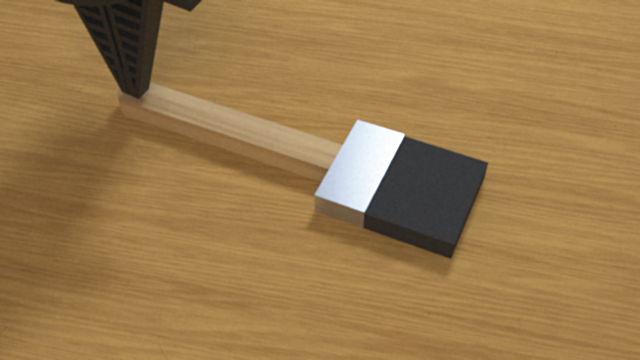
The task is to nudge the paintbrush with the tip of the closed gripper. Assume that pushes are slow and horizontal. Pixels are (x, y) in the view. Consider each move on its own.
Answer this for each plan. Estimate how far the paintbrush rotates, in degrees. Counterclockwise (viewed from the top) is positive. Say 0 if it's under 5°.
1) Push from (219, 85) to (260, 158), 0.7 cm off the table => 18
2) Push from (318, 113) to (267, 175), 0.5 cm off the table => 23
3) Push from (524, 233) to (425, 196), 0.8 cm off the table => 0
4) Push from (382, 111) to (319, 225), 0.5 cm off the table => -30
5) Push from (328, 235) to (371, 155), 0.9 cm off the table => 19
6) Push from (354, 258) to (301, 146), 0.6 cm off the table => -9
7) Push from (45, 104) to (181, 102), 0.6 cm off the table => -9
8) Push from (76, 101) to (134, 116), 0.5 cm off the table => 0
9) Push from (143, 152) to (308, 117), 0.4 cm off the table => -28
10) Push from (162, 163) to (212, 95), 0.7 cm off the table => -16
